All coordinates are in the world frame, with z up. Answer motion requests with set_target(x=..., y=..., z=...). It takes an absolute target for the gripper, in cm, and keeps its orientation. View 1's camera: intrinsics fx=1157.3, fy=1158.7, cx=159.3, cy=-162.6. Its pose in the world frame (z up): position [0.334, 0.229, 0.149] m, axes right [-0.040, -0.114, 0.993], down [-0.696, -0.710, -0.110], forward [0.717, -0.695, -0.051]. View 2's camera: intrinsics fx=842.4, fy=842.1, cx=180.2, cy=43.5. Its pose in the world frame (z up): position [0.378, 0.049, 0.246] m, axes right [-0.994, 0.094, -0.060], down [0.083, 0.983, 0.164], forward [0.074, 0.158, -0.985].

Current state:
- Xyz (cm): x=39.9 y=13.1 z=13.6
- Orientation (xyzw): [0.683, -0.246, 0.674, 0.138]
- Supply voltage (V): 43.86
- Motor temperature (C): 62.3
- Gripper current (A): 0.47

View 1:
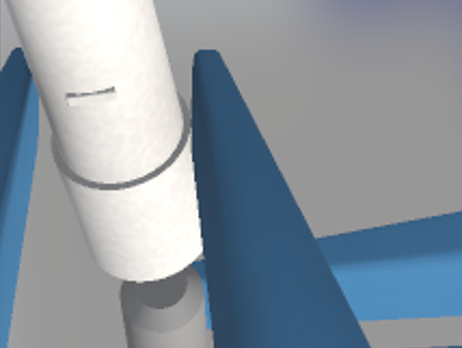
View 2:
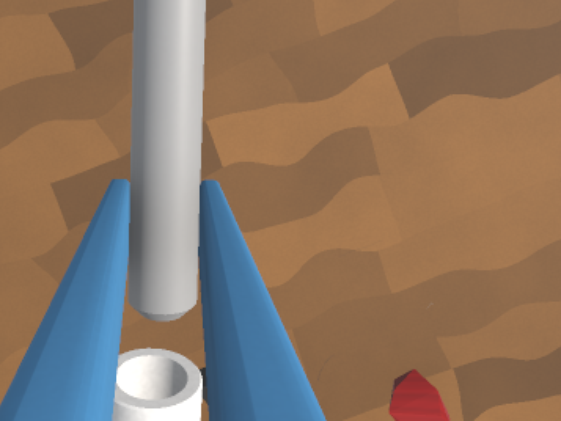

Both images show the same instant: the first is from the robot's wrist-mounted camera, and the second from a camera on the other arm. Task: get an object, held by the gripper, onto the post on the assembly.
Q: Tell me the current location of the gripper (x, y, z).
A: x=39.9 y=13.1 z=13.6
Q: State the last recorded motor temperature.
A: 62.3 C
